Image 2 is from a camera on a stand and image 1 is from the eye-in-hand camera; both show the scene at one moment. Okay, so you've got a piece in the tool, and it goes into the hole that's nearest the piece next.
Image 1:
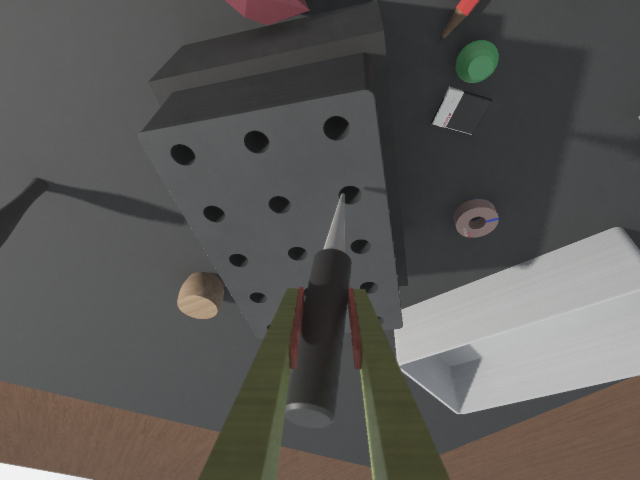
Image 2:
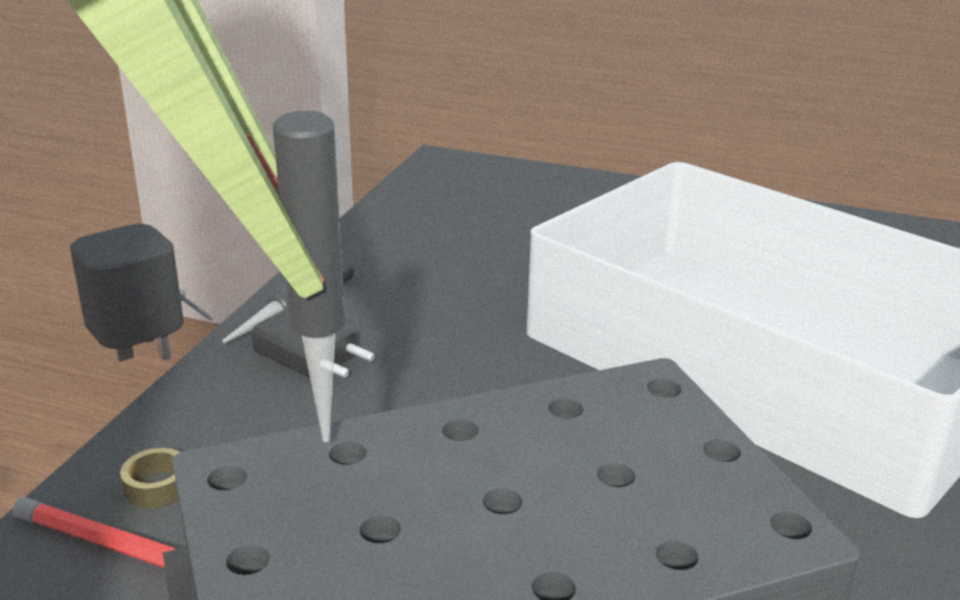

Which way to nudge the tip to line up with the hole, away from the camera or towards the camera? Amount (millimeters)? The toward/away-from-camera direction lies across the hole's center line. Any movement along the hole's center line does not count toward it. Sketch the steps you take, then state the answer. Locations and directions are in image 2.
Image 2: tip at (326, 440), hole at (347, 453)
Image 1: tip at (343, 195), hole at (350, 195)
Let g be the gap along the axis, d the offset away from image 2's camera, and s the offset to the right in image 2
s ≈ -6.2 mm
In image 2 it looks 4.3 mm out along the axis: 0.8 g + 0.6 d + 0.01 s = 4.3
In image 1 it looks -3.3 mm across the axis (right is positive): 1.0 d - 0.04 s = -3.3
Solving: g = 8.1 mm, d = -3.5 mm
So: away, 3.5 mm

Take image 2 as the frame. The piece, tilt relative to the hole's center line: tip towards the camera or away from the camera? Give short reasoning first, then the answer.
Tip at (326, 440)
50 mm back along its center line: (316, 299)
If it were straight, that would be at (316, 291)
The difference has a component of 7.2 px towards the camera
At about 1.77 px/mm, that's 7.2 / 1.77 = 4.1 mm
Its back end leans asin(4.1 / 50) = 5° that way, so its tip points away from the camera
So: away
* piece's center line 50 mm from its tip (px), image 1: (330, 276)
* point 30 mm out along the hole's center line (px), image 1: (350, 237)
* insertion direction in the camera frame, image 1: [0.06, -0.69, 0.72]
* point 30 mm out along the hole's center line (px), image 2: (343, 369)
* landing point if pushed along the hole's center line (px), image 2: (327, 462)
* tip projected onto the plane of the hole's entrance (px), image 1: (343, 184)
